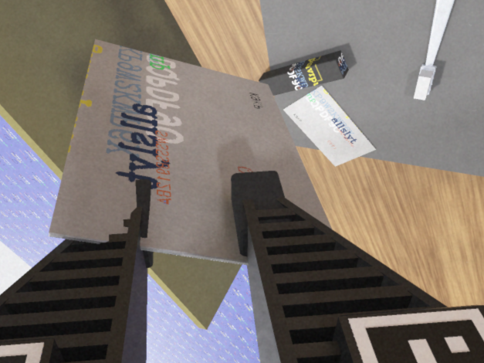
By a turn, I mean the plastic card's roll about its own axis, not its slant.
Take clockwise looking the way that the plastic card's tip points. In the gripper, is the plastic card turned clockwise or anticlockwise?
Clockwise
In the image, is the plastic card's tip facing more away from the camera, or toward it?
Away
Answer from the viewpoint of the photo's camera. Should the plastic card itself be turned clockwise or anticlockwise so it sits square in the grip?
Anticlockwise
